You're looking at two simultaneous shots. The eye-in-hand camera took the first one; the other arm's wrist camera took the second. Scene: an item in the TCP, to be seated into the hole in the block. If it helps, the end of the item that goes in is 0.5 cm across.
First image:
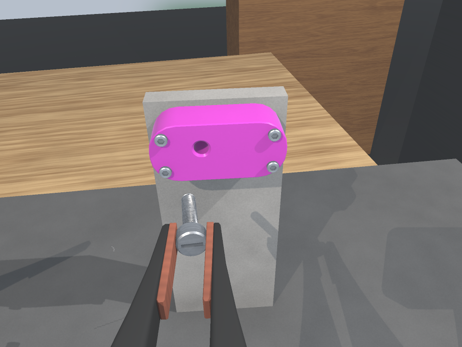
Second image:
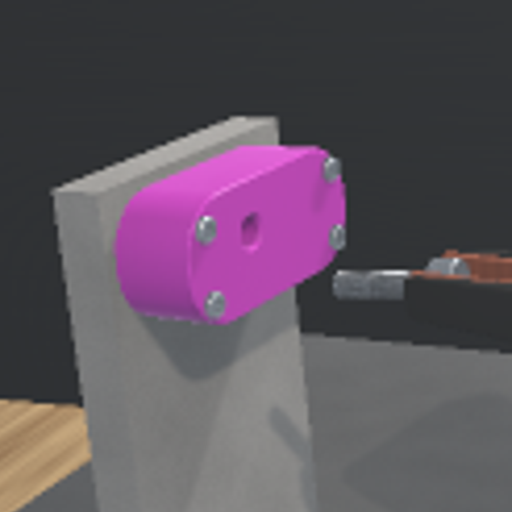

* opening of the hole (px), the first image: [201, 148]
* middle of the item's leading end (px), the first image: [188, 199]
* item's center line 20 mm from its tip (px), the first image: [191, 235]
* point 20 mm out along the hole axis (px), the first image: [201, 178]
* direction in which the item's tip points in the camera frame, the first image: [-0.14, -0.50, 0.86]
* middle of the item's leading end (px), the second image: [339, 285]
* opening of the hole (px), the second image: [252, 231]
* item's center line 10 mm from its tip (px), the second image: [388, 284]
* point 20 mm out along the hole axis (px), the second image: [341, 239]
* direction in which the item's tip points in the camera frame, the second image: [-0.89, 0.03, 0.46]
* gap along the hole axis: 21.9 mm
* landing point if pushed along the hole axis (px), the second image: [241, 275]
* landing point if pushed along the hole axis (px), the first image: [190, 165]
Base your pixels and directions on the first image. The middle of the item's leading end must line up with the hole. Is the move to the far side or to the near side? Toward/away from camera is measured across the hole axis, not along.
near side
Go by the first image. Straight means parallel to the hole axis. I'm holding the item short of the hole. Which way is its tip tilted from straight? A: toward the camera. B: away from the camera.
B
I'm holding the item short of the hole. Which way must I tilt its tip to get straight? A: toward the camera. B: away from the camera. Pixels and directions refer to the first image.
A
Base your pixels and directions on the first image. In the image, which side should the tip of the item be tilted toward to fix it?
Right
